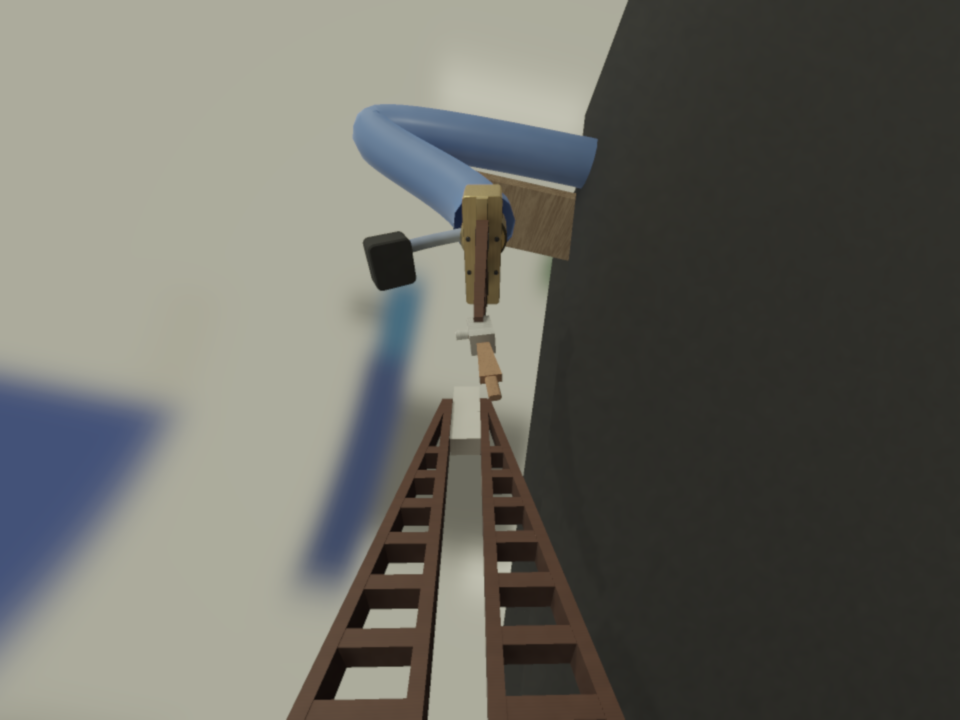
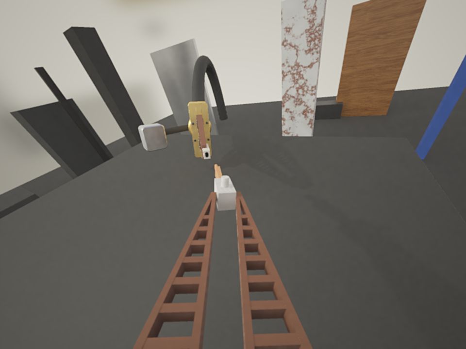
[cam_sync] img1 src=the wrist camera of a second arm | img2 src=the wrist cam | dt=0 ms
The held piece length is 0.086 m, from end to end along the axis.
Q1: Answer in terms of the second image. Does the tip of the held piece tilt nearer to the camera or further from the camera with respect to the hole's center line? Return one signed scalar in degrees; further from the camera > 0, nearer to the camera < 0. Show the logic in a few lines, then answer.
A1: Tip at (216, 166)
50 mm back along its center line: (221, 182)
If it were straight, that would be at (221, 186)
The difference has a component of 3.5 px nearer to the camera
At about 0.84 px/mm, that's 3.5 / 0.84 = 4.2 mm
Its back end leans asin(4.2 / 50) = 5° that way, so its tip points further from the camera
=> 5

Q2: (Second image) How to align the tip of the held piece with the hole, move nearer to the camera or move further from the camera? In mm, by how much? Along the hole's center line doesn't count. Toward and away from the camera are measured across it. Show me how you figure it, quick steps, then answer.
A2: The second image: tip at (216, 166), hole at (206, 154)
The first image: tip at (495, 397), hole at (466, 394)
Let g be the gap along the axis, d the offset away from the second image's camera, and s the offset to the right in the second image
s ≈ 7.5 mm
In the second image it looks 17.2 mm out along the axis: 0.34 g + 0.94 d - 0.05 s = 17.2
In the first image it looks -1.5 mm out along the axis: 0.58 g - 0.09 d - 0.81 s = -1.5
Solving: g = 10.2 mm, d = 15.0 mm
=> nearer, 15.0 mm

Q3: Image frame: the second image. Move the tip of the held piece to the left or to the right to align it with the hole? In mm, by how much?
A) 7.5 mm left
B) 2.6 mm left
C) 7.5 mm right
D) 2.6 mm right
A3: A
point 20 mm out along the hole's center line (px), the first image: (467, 370)
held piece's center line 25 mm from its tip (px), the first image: (489, 371)
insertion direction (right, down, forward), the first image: [0.02, 0.49, -0.87]
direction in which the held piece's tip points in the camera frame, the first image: [0.10, 0.50, -0.86]
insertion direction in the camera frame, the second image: [-0.21, -0.44, 0.87]
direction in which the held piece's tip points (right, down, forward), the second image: [-0.20, -0.37, 0.91]
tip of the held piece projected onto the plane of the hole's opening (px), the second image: (215, 163)
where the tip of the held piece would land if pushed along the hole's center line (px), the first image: (496, 411)
